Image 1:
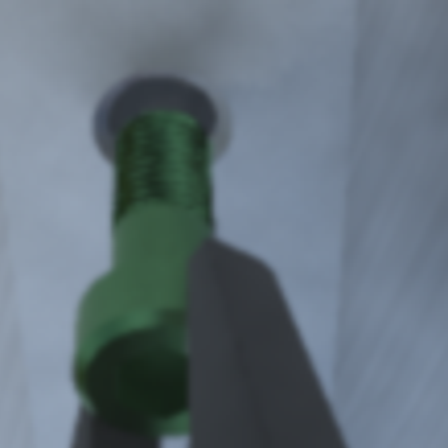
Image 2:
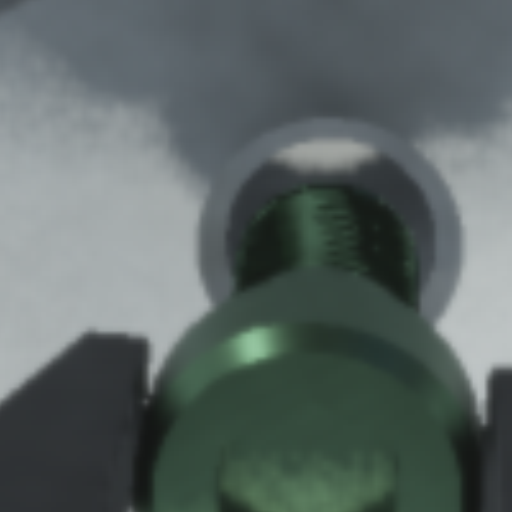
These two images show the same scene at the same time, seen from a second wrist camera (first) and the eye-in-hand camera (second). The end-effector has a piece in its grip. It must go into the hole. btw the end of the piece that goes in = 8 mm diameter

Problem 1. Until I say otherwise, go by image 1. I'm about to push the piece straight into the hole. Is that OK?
Yes. It's lined up and straight, so guide it straight in.

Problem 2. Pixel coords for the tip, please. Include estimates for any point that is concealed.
(162, 147)

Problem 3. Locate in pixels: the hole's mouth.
(162, 127)

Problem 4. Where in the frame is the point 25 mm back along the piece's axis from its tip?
(163, 363)

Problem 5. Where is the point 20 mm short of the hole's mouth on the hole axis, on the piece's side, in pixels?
(163, 288)

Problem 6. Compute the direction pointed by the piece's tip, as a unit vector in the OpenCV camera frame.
[0.02, -0.70, 0.72]

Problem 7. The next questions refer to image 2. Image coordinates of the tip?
(328, 266)

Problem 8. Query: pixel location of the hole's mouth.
(330, 247)

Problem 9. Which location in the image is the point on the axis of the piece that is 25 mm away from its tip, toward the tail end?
(309, 478)

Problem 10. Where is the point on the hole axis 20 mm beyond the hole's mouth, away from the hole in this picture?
(316, 403)

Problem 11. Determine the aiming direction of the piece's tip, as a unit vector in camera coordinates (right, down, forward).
[-0.03, -0.26, 0.96]

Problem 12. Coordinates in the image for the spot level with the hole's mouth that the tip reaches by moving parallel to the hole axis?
(330, 247)

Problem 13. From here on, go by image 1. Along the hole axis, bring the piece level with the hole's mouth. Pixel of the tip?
(162, 127)
